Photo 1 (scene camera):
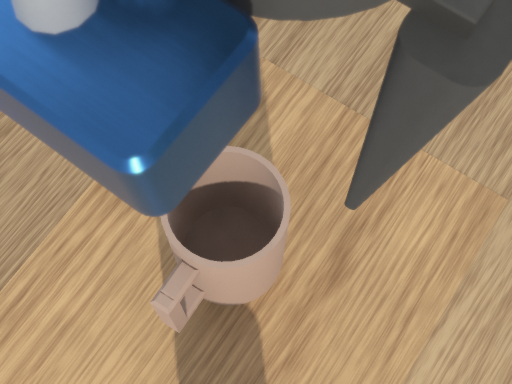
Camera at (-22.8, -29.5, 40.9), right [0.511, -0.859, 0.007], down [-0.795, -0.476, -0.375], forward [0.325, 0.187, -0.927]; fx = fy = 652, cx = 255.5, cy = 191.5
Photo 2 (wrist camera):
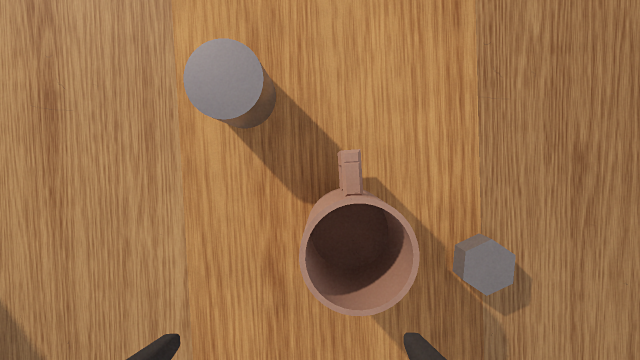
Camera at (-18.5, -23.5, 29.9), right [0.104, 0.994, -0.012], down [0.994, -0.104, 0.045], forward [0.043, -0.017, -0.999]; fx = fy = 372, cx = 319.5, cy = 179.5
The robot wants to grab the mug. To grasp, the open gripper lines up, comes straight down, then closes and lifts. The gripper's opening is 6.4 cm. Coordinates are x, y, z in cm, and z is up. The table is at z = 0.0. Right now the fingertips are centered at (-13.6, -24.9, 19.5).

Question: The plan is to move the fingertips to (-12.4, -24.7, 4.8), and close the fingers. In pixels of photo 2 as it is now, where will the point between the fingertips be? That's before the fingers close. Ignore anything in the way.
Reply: (316, 254)

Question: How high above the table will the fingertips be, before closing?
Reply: 4.8 cm

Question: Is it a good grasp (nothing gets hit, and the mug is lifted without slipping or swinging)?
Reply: Yes

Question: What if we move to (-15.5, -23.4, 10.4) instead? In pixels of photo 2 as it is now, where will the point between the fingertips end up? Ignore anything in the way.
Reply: (331, 221)

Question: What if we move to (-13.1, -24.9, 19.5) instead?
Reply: (293, 359)

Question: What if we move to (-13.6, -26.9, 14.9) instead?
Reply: (253, 291)
